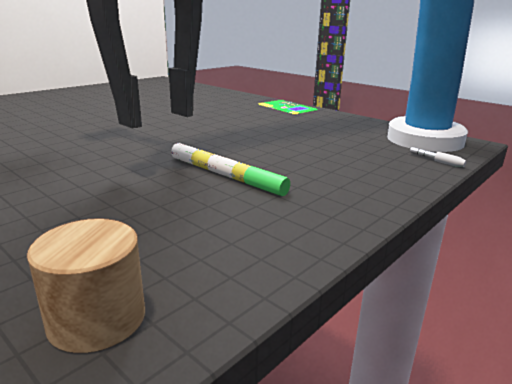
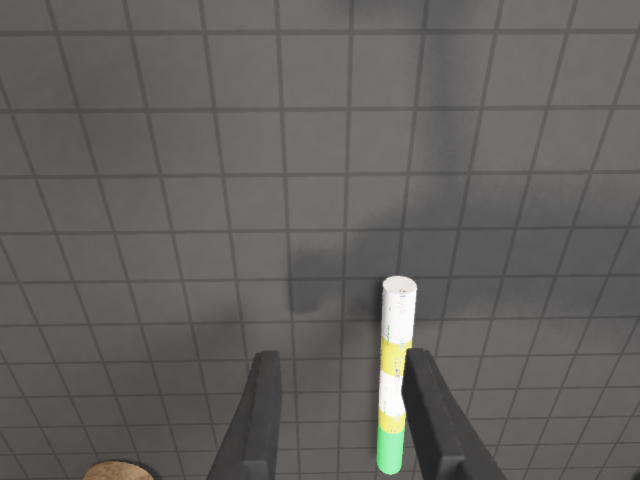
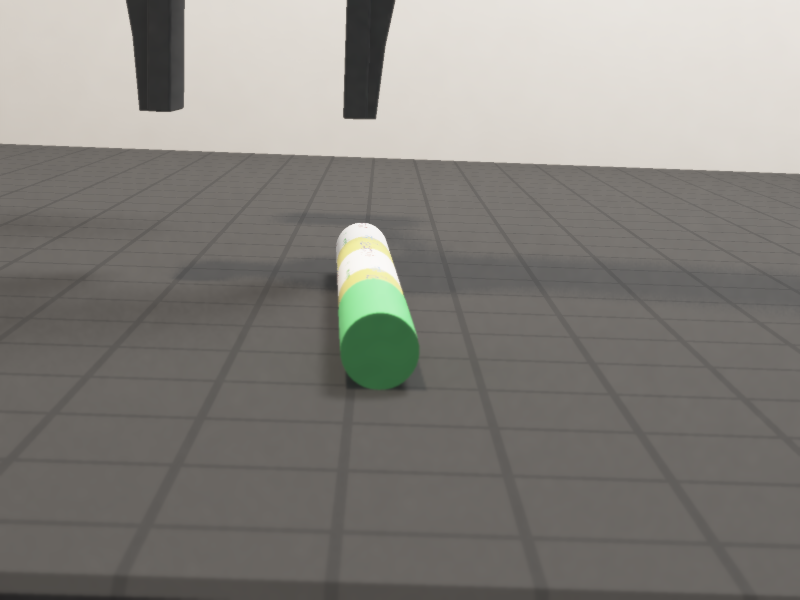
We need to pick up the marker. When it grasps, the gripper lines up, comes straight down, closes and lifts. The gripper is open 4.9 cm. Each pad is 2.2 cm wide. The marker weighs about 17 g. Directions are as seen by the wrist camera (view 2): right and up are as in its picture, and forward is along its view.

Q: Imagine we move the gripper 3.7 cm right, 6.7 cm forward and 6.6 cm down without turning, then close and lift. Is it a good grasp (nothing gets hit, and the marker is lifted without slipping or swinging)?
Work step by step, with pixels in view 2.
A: Open fingertips: [355, 443] and [439, 441]
Their height above the table: 2.0 cm
Way in: clear.
Between the pads: nothing. They close 0.4 cm short of it.
Answer: No.

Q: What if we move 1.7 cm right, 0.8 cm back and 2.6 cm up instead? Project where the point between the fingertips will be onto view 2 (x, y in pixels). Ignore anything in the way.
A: [389, 311]

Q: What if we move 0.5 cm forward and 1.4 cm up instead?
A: [341, 334]

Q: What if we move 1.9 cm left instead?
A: [294, 372]

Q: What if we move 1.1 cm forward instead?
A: [340, 362]

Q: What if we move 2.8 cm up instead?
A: [342, 302]

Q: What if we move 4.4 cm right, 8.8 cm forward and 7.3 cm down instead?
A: [402, 436]
